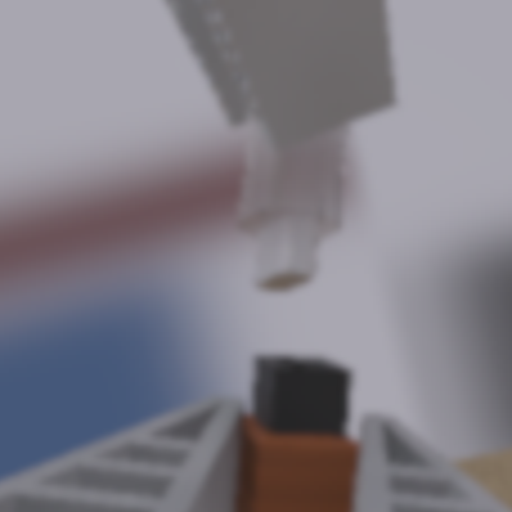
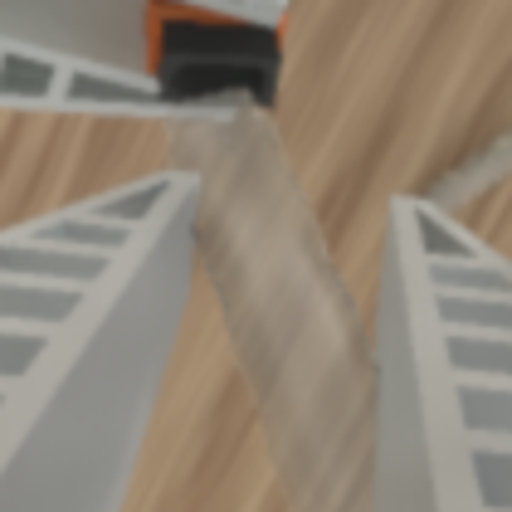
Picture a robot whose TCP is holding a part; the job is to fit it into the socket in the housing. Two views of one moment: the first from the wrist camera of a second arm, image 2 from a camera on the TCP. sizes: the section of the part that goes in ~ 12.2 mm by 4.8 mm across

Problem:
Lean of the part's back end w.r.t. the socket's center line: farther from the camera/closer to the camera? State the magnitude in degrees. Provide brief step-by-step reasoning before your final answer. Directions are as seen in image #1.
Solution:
If it were straight, the part would be seen about 90° from end-on
It's seen about 103° from end-on
Its back end leans 103 - 90 = 13° farther from the camera, so its tip points closer to the camera
So: farther, 13°

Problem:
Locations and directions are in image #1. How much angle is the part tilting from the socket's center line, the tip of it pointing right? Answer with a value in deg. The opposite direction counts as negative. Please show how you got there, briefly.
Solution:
Tip at (283, 282)
10 mm back along its center line: (291, 203)
If it were straight, that would be at (289, 200)
The difference has a component of 2.0 px right
At about 8.2 px/mm, that's 2.0 / 8.2 = 0.2 mm
Its back end leans asin(0.2 / 10) = 1° that way, so its tip points left
So: -1

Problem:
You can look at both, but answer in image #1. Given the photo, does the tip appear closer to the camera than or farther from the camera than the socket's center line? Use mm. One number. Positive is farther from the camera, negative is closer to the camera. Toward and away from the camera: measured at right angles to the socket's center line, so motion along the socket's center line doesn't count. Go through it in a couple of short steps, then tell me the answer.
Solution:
Image #1: tip at (283, 282), socket at (300, 361)
Image #2: tip at (207, 108), socket at (220, 81)
Let g be the gap along the axis, d the offset away from image #1's camera, and s the offset to the right in image #1
s ≈ -2.7 mm
In image #1 it looks 9.4 mm out along the axis: 1.0 g + 0.08 d = 9.4
In image #2 it looks -2.1 mm across the axis (right is positive): 0.94 d - 0.35 s = -2.1
Solving: g = 9.7 mm, d = -3.2 mm
So: -3.2

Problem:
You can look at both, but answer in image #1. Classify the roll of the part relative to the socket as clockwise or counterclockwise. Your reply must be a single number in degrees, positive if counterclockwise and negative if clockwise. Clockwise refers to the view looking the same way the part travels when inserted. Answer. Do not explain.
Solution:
+11

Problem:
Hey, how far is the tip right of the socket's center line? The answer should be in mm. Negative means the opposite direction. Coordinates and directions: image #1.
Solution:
-2.7
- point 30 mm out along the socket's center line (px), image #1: (317, 119)
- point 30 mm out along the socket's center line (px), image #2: (236, 238)
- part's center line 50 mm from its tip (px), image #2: (338, 439)
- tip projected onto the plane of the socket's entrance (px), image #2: (203, 63)
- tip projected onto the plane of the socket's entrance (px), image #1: (278, 361)

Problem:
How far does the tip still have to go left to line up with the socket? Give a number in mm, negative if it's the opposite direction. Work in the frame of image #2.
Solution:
-2.1

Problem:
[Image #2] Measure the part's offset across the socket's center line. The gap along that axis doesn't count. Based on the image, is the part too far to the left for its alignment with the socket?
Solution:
Yes
